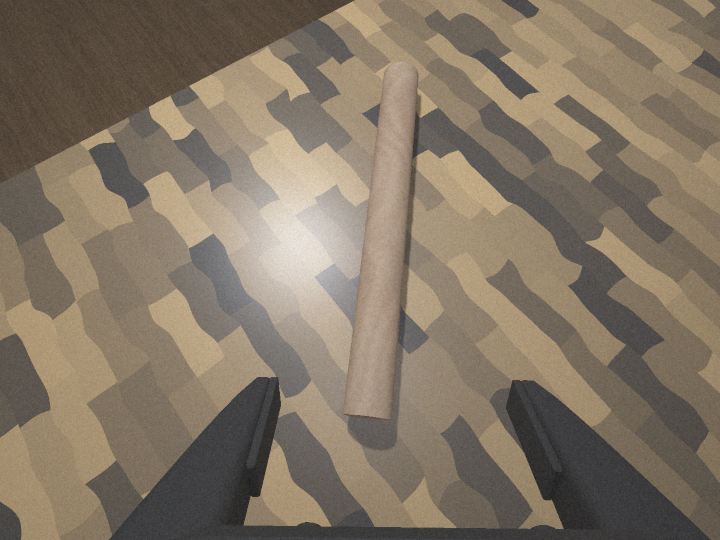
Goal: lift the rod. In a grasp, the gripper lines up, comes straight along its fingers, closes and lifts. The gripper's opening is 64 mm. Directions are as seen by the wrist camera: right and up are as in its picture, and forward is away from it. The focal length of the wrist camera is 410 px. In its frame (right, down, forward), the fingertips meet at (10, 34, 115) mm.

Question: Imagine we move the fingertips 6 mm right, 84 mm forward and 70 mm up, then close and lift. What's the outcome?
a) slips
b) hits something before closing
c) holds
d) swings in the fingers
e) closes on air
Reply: e

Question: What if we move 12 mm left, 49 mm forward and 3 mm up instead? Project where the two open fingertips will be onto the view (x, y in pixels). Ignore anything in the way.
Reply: (274, 346) and (435, 348)

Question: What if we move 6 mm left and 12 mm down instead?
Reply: (258, 433) and (486, 436)

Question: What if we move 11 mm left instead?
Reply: (241, 390) and (469, 393)

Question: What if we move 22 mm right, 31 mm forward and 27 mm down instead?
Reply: (357, 438) and (536, 440)

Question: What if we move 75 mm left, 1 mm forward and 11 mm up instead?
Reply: (13, 351) and (240, 354)

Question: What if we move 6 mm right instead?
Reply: (301, 390) and (529, 393)

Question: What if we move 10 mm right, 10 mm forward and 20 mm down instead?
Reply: (319, 446) and (529, 449)
